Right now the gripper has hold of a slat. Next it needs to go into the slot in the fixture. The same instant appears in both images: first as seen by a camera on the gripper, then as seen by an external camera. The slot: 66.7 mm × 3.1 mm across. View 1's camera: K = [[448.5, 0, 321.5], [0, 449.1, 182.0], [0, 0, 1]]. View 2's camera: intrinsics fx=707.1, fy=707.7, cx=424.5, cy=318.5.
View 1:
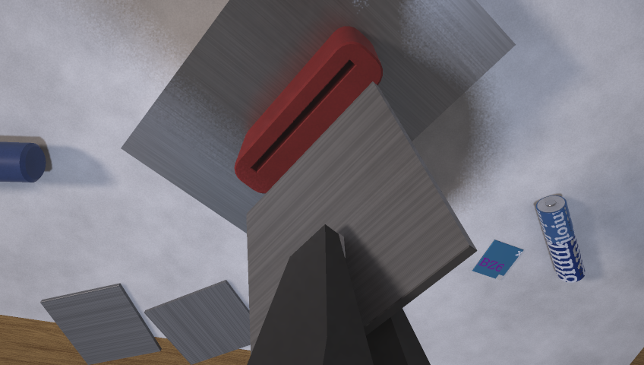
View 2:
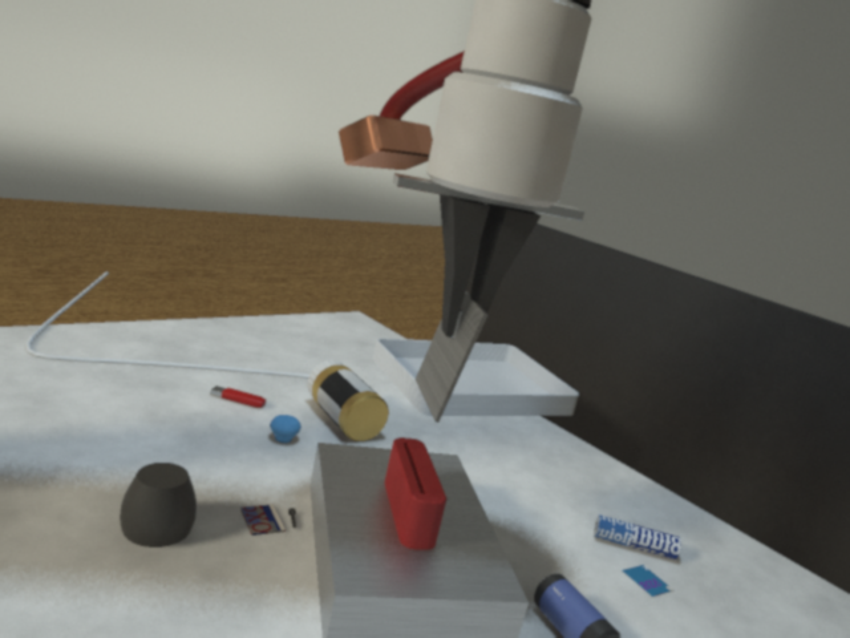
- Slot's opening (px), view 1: [300, 119]
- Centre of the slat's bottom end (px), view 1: [307, 154]
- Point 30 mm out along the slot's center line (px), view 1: [296, 148]
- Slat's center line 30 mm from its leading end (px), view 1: [320, 210]
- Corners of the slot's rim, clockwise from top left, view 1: [349, 60], [355, 65], [256, 172], [251, 168]
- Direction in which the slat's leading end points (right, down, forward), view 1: [-0.15, -0.59, 0.79]
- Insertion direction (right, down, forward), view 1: [0.00, -0.49, 0.87]
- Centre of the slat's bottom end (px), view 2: [426, 399]
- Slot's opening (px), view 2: [414, 466]
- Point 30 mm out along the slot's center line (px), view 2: [423, 425]
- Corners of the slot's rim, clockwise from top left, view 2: [403, 442], [407, 442], [426, 493], [421, 493]
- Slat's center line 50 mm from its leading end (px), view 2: [456, 331]
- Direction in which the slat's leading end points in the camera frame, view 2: [-0.39, 0.89, 0.22]
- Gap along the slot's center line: 0.0455 m
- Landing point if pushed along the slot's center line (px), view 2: [412, 461]
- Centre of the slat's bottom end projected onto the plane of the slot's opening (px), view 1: [310, 108]
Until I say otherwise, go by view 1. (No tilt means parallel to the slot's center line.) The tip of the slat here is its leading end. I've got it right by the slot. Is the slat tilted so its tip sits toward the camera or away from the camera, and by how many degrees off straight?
Tip toward the camera, 7°
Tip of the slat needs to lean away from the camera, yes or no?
Yes
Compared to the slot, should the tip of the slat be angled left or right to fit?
Right.
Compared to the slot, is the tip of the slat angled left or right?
Left.
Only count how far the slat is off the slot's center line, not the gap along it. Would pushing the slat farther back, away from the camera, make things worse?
No
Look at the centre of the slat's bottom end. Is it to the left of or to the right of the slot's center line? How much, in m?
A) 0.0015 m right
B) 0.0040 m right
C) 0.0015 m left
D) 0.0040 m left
B
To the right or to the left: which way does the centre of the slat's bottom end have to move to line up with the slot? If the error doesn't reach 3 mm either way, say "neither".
Left
